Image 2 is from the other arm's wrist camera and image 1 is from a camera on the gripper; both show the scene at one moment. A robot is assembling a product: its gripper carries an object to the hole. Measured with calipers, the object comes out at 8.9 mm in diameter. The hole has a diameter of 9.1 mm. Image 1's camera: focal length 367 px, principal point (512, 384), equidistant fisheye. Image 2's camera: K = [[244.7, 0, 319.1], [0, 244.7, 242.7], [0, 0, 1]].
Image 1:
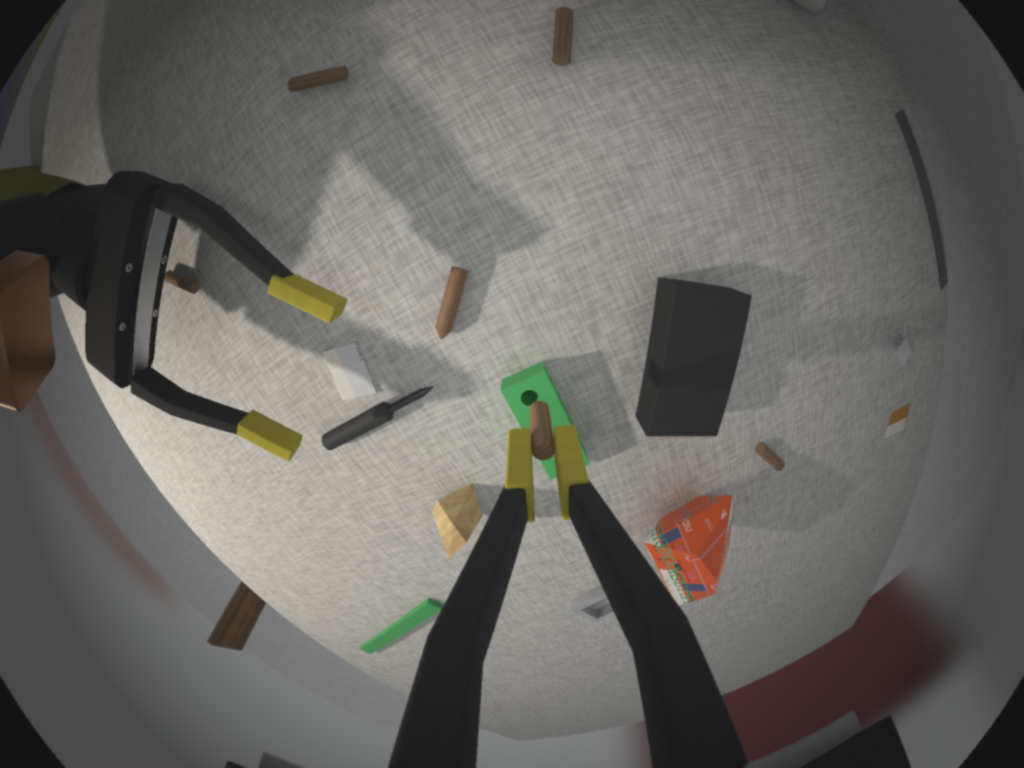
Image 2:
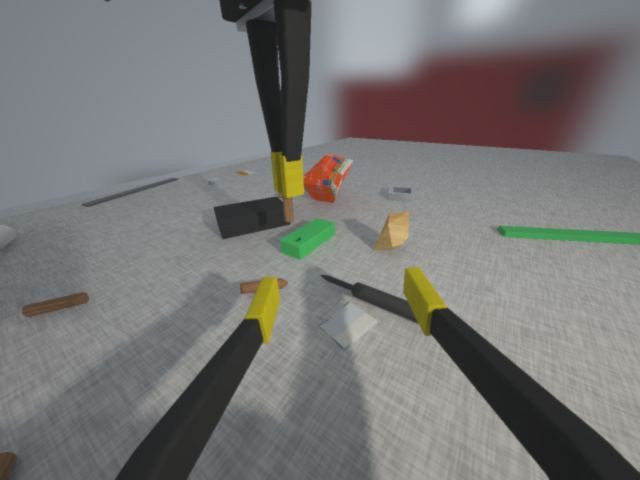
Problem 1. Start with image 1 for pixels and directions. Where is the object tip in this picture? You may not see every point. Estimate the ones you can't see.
(539, 408)
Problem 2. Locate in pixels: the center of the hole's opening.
(529, 398)
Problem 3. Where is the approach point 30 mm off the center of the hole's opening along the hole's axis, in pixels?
(531, 428)
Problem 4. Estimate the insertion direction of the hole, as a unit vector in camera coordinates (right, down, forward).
[0.02, -0.41, 0.91]
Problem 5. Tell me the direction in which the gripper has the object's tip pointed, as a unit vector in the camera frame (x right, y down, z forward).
[0.02, -0.41, 0.91]
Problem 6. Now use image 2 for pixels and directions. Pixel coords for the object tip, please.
(289, 220)
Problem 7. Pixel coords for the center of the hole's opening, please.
(296, 239)
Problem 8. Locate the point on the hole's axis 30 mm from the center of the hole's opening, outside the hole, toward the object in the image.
(294, 210)
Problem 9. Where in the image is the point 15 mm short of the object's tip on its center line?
(288, 205)
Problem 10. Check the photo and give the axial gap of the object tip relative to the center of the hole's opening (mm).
20
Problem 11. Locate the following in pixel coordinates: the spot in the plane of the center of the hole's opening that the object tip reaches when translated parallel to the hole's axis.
(290, 238)
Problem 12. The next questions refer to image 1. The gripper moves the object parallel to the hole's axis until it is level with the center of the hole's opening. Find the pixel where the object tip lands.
(537, 390)
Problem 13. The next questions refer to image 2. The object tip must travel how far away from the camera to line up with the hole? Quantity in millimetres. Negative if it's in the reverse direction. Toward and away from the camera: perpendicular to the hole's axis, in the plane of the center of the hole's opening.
-2
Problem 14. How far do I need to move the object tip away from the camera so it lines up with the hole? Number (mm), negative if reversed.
-2
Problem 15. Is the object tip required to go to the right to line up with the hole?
Yes
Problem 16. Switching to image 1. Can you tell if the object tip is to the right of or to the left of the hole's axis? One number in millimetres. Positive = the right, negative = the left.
+4
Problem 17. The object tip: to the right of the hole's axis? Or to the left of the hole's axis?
Right
